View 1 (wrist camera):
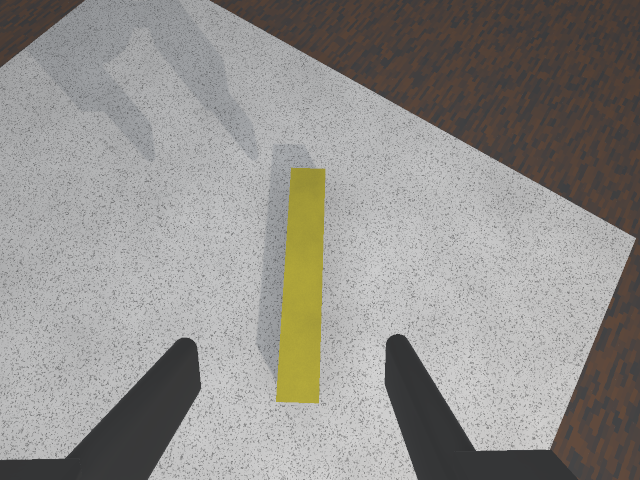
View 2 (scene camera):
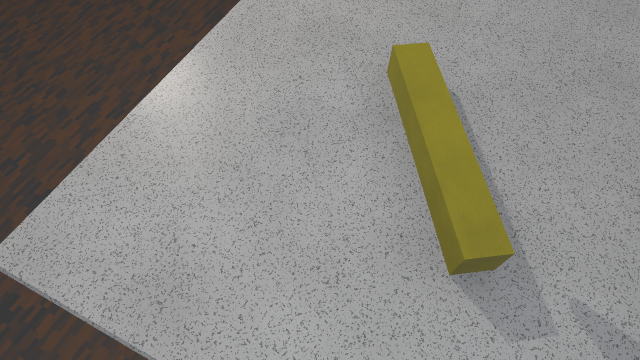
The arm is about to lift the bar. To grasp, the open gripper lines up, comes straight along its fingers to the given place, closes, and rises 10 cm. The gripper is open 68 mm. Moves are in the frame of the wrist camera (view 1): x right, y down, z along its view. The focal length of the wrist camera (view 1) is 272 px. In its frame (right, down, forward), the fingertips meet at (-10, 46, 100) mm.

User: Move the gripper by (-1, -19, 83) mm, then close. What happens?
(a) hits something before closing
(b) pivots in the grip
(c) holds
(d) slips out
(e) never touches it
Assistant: e

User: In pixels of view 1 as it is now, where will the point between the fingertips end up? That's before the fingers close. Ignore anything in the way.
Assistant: (302, 279)

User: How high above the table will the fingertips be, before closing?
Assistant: 39 mm

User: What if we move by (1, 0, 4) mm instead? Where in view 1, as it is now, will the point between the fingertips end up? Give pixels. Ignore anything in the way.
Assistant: (296, 360)

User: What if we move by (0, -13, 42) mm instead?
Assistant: (300, 302)
